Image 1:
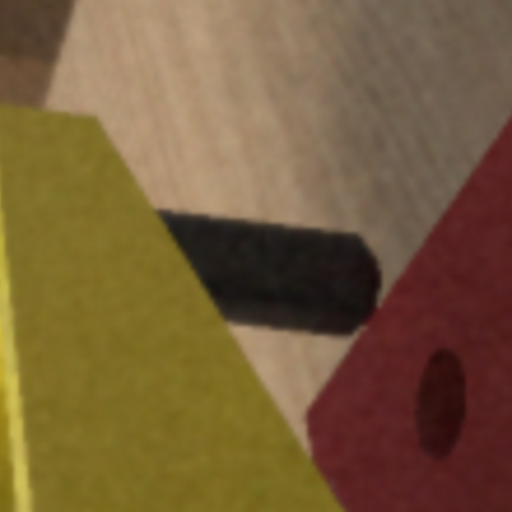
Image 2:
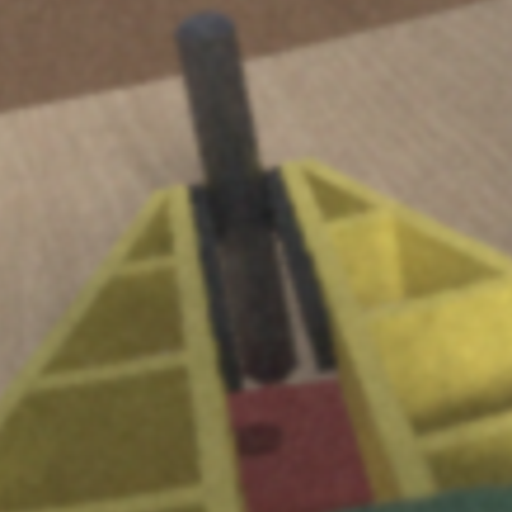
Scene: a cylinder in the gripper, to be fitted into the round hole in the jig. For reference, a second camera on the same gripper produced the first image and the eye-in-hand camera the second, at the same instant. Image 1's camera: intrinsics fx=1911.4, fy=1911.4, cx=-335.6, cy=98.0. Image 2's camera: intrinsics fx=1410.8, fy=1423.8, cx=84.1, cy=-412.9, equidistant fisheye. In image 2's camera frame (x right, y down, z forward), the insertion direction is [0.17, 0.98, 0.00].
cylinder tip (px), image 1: (367, 287)
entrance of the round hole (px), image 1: (440, 404)
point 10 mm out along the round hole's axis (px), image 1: (292, 383)
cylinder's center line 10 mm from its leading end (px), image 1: (220, 269)
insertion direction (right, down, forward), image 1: [0.99, 0.14, 0.03]
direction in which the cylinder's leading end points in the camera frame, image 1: [0.99, 0.12, 0.01]
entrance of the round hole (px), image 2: (254, 439)
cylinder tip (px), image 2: (272, 375)
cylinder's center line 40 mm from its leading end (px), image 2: (216, 88)
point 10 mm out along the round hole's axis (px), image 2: (243, 373)
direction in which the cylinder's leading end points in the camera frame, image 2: [0.20, 0.98, 0.00]
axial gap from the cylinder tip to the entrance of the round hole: 5 mm
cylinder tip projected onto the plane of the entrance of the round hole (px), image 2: (277, 406)
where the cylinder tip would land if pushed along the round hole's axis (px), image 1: (438, 298)
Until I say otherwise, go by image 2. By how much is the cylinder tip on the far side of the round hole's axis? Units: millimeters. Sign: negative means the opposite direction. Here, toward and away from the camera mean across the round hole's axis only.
6
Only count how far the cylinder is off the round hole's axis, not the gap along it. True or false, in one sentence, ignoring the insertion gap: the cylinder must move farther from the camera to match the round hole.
False, it must not move farther from the camera.
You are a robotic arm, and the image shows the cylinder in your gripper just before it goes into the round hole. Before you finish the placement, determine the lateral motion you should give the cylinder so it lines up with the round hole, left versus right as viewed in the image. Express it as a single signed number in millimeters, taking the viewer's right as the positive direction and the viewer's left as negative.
-3 mm
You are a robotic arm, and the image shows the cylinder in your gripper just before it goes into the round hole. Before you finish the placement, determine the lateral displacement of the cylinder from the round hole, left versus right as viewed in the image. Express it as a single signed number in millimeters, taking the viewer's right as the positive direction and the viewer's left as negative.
+3 mm
